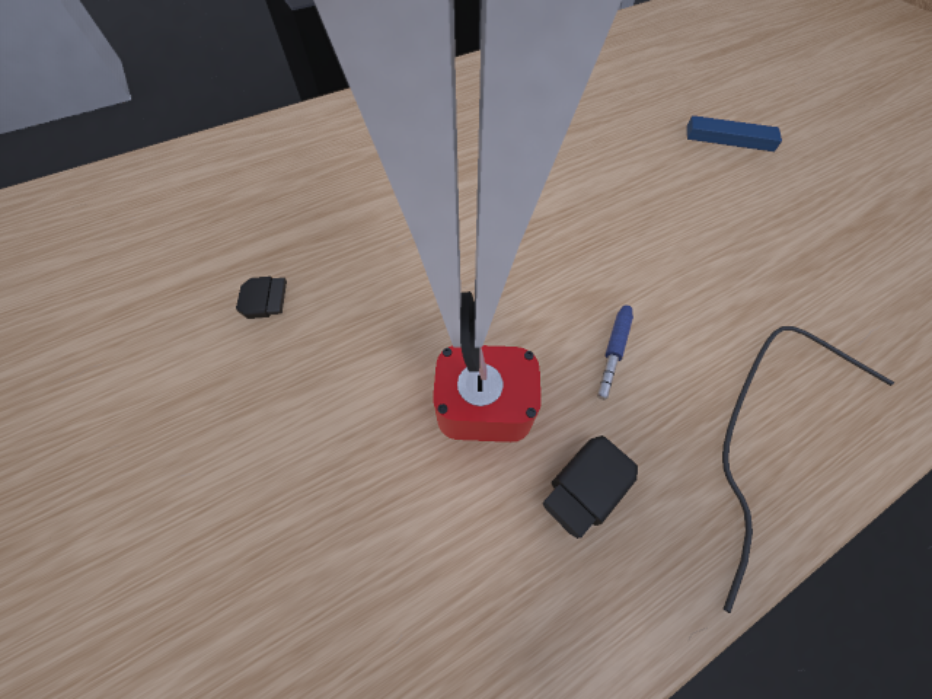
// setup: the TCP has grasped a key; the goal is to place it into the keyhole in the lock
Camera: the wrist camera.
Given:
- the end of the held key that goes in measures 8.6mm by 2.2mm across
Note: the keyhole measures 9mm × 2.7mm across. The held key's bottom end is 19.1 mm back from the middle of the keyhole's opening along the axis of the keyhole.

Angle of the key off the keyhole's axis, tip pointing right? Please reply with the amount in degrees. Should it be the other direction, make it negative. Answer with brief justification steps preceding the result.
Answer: Tip at [484, 373]
50 mm back along its center line: [467, 323]
If it were straight, that would be at [490, 313]
The difference has a component of 21.9 px left
At about 2.81 px/mm, that's 21.9 / 2.81 = 7.8 mm
Its rear end leans asin(7.8 / 50) = 9° that way, so its tip points right
=> 9

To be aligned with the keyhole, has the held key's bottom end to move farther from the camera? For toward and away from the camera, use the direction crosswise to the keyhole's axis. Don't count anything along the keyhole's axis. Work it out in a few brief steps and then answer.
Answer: Tip at [484, 373], keyhole at [480, 383]
Gap along the axis ≈ 19.1 mm
Pushed straight in, it lands at [483, 389]
Its miss has a component of 5.7 px closer to the camera
Scale that way ≈ 1.81 px/mm
Offset = 5.7 / 1.81 = 3.1 mm
=> Yes

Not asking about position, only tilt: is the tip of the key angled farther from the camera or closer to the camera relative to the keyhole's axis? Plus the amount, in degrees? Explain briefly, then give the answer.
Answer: Tip at [484, 373]
50 mm back along its center line: [467, 323]
If it were straight, that would be at [490, 313]
The difference has a component of 10.3 px closer to the camera
At about 2.36 px/mm, that's 10.3 / 2.36 = 4.4 mm
Its rear end leans asin(4.4 / 50) = 5° that way, so its tip points farther from the camera
=> Farther, 5°

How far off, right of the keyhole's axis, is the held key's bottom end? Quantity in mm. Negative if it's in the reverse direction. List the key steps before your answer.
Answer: Tip at [484, 373], keyhole at [480, 383]
Gap along the axis ≈ 19.1 mm
Pushed straight in, it lands at [483, 389]
Its miss has a component of 3.6 px right
Scale that way ≈ 1.96 px/mm
Offset = 3.6 / 1.96 = 1.8 mm
=> 1.8
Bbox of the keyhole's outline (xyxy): [477, 375, 483, 391]
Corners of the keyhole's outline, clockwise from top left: [477, 375], [483, 375], [482, 391], [477, 391]
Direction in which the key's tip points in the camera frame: [0.16, 0.42, 0.89]
